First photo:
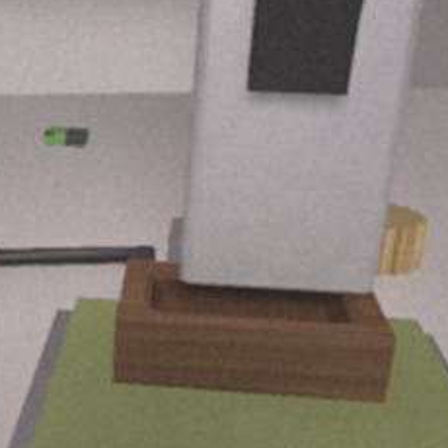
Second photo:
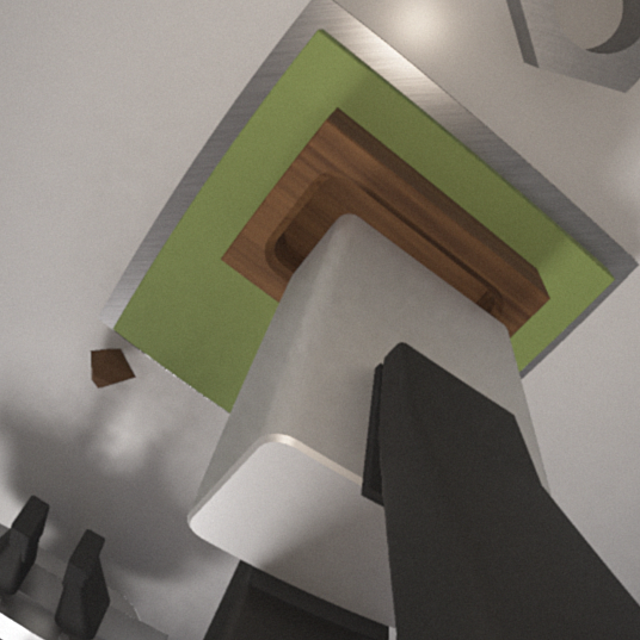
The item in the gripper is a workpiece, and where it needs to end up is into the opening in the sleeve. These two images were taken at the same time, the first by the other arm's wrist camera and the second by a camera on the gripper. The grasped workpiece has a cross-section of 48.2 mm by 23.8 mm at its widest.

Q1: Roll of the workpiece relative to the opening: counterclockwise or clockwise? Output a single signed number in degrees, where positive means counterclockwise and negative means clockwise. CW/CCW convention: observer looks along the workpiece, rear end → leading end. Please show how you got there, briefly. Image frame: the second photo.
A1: Across its leading end, its midline runs from (316, 248) to (477, 362)
Matched to the opening, that would run from (317, 247) to (476, 363)
So it's rolled about 1° counterclockwise
Answer: 1
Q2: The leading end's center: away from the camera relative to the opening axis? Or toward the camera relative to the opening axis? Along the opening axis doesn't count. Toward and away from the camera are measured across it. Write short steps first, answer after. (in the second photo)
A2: The second photo: leading end at (400, 309), opening at (385, 281)
The first photo: leading end at (272, 272), opening at (248, 294)
Let g be the gap along the axis, d the offset away from the second photo's camera, and s the offset to the right in the second photo
s ≈ 4.2 mm
In the second photo it looks 5.9 mm out along the axis: 0.44 g + 0.9 d - 0.03 s = 5.9
In the first photo it looks 6.3 mm out along the axis: 0.93 g - 0.29 d + 0.24 s = 6.3
Solving: g = 6.7 mm, d = 3.4 mm
Answer: away
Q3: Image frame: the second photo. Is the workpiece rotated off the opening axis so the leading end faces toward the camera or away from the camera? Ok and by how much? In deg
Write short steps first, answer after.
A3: Leading end at (400, 309)
50 mm back along its center line: (392, 462)
If it were straight, that would be at (392, 462)
The difference has a component of 0.0 px toward the camera
At about 4.6 px/mm, that's 0.0 / 4.6 = 0.0 mm
Its rear end leans asin(0.0 / 50) = 0° that way
Answer: 0°
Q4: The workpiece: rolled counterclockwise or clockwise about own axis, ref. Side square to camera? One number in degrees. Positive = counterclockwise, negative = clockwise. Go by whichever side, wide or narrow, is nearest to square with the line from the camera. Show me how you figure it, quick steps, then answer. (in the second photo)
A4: Across its leading end, its midline runs from (316, 248) to (477, 362)
Square to the camera, that would run from (298, 302) to (503, 314)
So it's rolled about 36° clockwise
Answer: -36
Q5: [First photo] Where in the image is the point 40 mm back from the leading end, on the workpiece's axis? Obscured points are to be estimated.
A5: (291, 118)
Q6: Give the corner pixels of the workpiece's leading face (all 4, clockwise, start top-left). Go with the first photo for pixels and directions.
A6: (182, 252), (356, 262), (372, 294), (182, 283)
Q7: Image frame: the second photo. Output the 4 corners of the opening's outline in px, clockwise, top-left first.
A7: (332, 170), (503, 303), (431, 375), (264, 256)
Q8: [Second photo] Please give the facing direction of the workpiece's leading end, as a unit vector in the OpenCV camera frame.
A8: [-0.01, -0.33, 0.94]
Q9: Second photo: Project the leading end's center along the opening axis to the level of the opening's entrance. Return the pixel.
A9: (401, 295)
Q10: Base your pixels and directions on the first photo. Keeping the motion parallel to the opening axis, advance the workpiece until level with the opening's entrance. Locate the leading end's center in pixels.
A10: (269, 296)
